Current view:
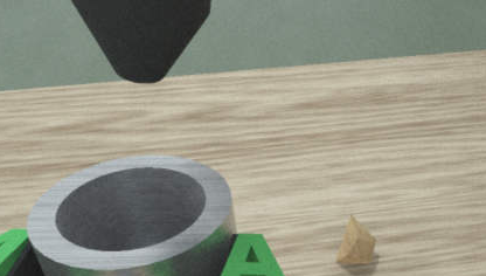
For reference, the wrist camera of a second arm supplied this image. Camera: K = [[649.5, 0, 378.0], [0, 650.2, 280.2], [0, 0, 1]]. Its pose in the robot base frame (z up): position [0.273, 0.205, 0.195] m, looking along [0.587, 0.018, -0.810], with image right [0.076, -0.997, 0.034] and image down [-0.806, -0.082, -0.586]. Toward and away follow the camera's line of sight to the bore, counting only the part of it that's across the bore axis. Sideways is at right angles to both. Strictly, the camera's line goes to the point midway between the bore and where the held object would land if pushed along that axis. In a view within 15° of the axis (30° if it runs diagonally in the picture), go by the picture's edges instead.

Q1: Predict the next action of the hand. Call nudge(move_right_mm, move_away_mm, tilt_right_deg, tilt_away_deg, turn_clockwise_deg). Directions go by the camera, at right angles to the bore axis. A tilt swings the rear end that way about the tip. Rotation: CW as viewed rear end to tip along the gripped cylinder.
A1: nudge(-7.4, -11.8, -12, 8, 0)
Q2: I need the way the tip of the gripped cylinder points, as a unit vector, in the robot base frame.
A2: [-0.18, 0.21, -0.96]
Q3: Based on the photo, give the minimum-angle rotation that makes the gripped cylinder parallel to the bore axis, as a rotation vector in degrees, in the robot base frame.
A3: [-14, 2, 3]
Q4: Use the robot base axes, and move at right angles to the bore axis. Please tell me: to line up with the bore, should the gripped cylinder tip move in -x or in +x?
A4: -x
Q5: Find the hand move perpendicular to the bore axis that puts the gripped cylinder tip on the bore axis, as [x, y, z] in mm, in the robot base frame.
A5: [-13.5, 1.5, 2.9]
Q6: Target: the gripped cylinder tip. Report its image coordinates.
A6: [140, 70]
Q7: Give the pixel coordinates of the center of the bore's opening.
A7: [132, 206]
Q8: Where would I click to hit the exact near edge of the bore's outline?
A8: [141, 248]
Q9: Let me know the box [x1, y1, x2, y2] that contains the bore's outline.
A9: [55, 167, 206, 251]
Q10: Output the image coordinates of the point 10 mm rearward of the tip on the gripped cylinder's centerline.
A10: [140, 19]
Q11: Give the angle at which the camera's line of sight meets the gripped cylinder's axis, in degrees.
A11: 60 degrees
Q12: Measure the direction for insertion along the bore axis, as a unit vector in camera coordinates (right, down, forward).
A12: [-0.02, 0.75, 0.66]
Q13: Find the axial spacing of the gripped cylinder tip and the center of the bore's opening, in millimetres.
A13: 20.9 mm
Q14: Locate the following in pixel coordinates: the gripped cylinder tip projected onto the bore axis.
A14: [103, 104]
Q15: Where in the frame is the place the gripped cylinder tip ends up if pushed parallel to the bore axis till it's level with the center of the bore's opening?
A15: [162, 167]
